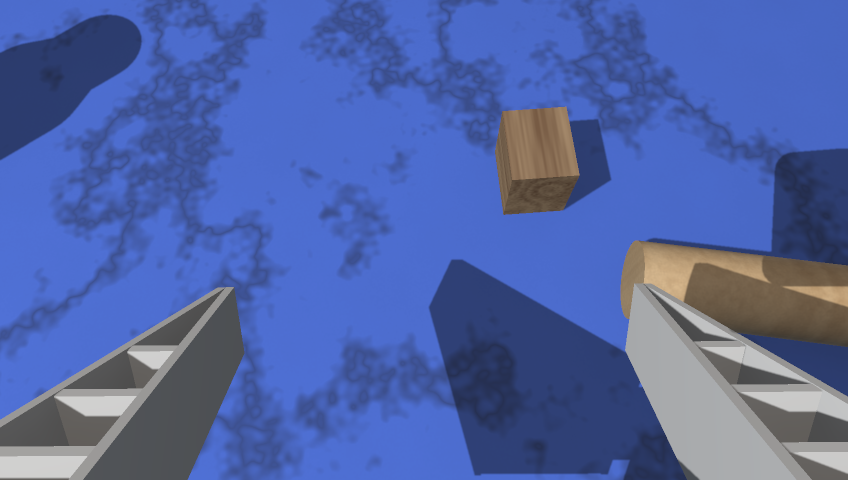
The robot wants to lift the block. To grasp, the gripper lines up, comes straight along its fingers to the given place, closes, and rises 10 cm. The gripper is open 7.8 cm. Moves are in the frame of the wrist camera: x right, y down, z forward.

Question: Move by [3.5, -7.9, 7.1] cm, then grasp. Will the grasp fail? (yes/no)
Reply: yes

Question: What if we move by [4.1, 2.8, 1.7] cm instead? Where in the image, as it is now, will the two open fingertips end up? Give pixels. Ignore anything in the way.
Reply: [439, 435] and [782, 433]

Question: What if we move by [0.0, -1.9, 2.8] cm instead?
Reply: [274, 230] and [590, 227]

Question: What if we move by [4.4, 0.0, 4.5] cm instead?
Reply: [449, 298] and [733, 296]
